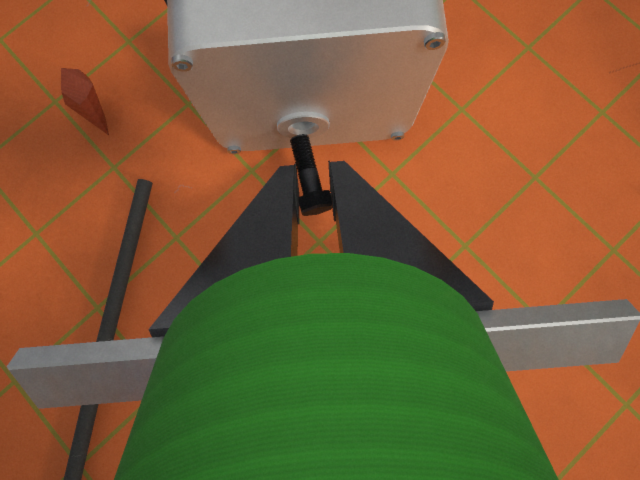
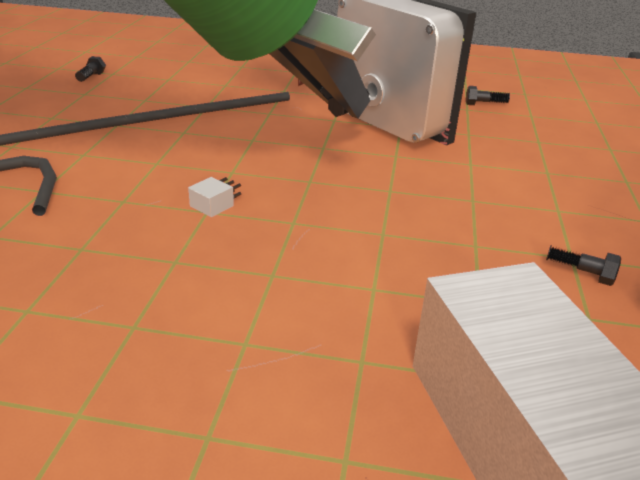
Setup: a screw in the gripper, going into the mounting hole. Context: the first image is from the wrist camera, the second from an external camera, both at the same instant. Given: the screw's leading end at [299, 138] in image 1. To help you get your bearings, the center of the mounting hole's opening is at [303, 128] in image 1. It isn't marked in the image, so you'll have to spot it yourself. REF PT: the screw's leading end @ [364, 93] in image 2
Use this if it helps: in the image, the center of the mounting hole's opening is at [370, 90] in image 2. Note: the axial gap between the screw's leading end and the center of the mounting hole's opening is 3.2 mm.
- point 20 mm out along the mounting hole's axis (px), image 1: [307, 177]
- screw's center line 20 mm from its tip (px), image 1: [311, 185]
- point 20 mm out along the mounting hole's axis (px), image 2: [348, 97]
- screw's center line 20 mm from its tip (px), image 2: [345, 101]
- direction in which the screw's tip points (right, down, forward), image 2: [0.63, -0.42, 0.65]
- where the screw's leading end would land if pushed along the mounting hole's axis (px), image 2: [368, 92]
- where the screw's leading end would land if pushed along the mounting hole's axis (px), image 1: [298, 130]
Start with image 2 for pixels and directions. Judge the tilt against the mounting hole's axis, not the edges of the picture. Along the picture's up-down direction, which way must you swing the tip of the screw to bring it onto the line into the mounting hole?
Downward
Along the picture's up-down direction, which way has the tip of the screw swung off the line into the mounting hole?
Upward
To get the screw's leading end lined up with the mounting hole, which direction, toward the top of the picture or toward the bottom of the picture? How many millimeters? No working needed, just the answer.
0.5 mm up
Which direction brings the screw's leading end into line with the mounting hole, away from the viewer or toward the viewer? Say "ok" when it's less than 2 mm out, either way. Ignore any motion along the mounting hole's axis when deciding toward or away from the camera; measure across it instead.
toward
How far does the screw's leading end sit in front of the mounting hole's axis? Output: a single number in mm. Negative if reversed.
-2.6
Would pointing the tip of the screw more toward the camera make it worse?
No
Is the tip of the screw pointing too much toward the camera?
No
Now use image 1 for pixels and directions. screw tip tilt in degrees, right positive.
-9.3
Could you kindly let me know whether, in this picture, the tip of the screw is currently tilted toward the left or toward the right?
The tip is tilted toward the left.
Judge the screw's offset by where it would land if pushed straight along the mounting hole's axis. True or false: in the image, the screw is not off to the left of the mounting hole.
False
